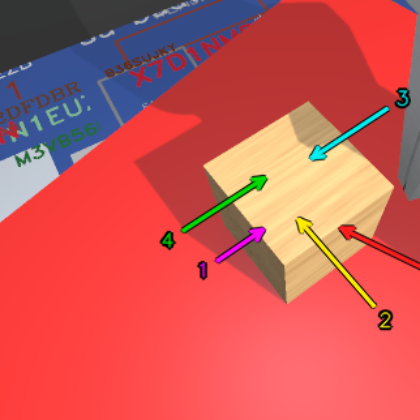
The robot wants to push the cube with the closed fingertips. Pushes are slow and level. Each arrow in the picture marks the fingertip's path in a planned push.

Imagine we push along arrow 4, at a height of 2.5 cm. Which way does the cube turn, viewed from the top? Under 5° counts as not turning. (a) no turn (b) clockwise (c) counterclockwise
b
